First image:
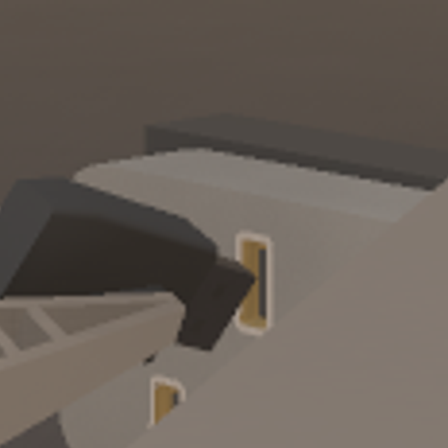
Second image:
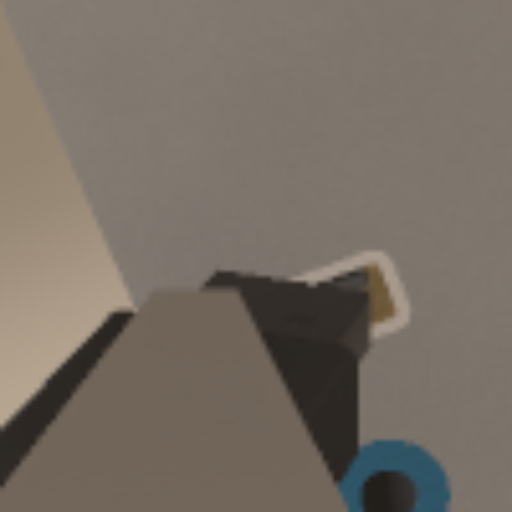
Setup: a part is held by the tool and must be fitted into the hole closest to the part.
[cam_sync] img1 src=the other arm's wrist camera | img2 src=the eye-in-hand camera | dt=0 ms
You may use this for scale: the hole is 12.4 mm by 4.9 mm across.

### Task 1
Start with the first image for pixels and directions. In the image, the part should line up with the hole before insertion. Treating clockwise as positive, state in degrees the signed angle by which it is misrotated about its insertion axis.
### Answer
+22°
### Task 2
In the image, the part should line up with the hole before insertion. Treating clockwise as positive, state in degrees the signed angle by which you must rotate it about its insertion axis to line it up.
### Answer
-22°
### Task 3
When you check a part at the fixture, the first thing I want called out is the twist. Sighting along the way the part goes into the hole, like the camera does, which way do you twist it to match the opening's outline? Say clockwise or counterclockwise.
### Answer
counterclockwise
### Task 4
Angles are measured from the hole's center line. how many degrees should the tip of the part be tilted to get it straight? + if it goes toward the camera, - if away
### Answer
+10°
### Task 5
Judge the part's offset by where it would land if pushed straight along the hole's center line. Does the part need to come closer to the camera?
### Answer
No.
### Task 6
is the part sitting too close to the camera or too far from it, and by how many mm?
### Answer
too close to the camera, 5.0 mm
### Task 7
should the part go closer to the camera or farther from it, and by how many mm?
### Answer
farther from the camera, 5.0 mm
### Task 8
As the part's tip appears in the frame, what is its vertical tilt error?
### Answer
Tip tilted down
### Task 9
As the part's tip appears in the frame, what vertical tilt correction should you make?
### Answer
Tip tilted up
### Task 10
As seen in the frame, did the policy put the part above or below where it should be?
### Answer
Below
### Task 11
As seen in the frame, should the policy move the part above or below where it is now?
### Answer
Above
